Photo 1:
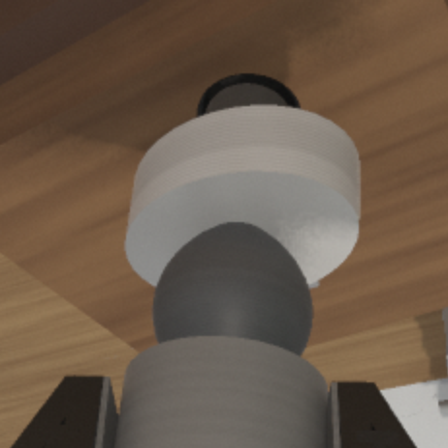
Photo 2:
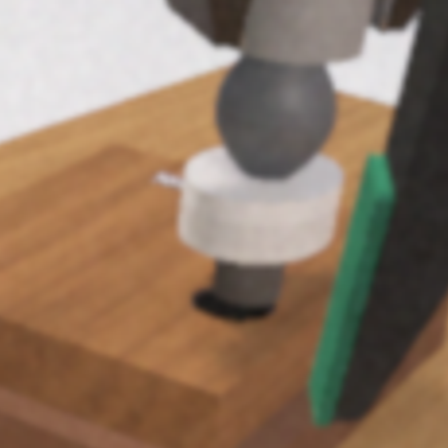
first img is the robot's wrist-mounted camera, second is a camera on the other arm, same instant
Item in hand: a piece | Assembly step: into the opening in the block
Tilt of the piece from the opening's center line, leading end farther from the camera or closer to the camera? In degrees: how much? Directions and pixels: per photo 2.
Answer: 1° closer
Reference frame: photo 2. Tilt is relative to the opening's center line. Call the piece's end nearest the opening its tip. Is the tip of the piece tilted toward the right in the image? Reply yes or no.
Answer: no
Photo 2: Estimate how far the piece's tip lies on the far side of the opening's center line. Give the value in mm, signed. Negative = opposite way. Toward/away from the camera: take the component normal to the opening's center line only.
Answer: -3.1
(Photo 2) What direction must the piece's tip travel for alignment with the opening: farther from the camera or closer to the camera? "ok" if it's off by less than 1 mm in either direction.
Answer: Farther
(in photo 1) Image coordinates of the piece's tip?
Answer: (249, 116)
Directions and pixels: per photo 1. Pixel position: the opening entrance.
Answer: (249, 116)
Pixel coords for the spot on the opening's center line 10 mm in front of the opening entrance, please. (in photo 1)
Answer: (247, 168)
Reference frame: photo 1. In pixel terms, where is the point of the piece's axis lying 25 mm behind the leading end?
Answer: (237, 260)
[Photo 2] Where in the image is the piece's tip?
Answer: (245, 292)
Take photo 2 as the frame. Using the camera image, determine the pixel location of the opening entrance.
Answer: (233, 302)
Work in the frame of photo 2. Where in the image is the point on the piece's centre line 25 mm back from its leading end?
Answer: (267, 157)
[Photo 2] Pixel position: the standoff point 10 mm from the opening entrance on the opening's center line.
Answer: (239, 252)
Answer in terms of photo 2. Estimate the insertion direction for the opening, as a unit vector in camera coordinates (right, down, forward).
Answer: [-0.04, 0.85, 0.52]
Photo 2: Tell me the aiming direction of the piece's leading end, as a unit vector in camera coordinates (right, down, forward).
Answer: [-0.07, 0.86, 0.50]
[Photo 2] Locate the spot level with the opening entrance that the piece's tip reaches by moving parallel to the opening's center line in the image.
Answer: (243, 311)
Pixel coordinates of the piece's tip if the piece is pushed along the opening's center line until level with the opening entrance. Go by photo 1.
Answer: (250, 96)
